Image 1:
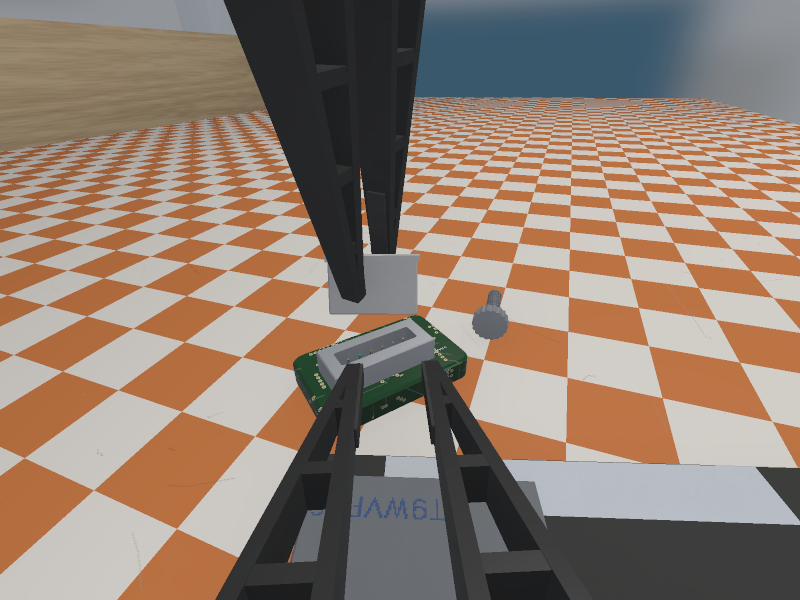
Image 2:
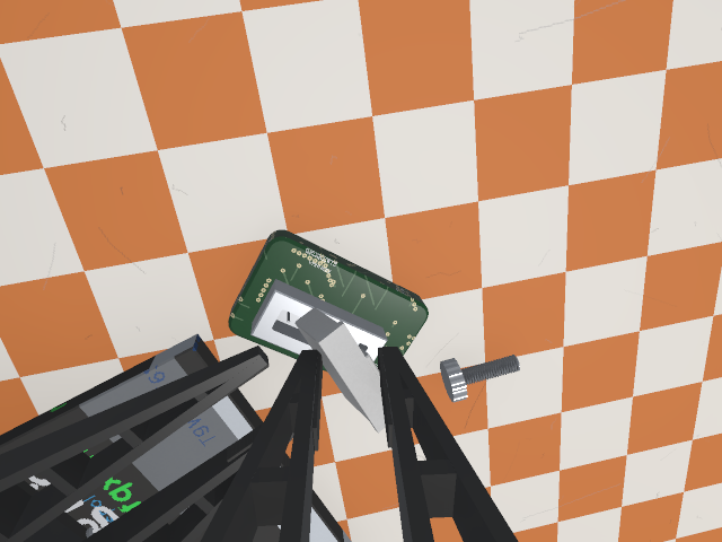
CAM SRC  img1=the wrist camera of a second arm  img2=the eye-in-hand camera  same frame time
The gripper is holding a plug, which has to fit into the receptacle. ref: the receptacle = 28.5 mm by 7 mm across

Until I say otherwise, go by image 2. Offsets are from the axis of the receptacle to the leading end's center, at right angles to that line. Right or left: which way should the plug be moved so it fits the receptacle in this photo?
left
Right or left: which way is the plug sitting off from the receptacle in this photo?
right
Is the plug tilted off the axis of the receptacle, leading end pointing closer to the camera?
no
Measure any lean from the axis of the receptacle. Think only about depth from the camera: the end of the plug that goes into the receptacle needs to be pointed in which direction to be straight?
Toward the camera
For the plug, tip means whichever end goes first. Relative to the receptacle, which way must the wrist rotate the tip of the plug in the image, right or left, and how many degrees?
Right, 19 degrees
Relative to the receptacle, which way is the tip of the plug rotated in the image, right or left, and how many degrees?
Left, 19 degrees
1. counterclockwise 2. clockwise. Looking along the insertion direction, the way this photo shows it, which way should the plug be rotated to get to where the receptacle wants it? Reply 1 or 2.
1
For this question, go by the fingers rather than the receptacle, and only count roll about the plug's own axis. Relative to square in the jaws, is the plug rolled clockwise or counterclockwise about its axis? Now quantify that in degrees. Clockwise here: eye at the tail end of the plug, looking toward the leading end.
counterclockwise, 29°
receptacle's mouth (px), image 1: [376, 344]
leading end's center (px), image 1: [374, 312]
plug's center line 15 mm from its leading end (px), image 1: [373, 266]
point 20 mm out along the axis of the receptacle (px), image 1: [373, 293]
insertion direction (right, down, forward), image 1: [0.02, 0.86, 0.52]
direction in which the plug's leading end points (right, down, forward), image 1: [0.00, 0.98, 0.19]
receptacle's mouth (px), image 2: [321, 338]
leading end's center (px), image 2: [330, 354]
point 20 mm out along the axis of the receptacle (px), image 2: [326, 376]
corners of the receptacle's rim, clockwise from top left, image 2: [282, 309], [368, 346], [357, 365], [271, 329]
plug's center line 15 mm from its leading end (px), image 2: [355, 374]
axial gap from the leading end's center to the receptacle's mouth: 11.6 mm
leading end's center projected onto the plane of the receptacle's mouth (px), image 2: [327, 333]
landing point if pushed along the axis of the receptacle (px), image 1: [375, 340]
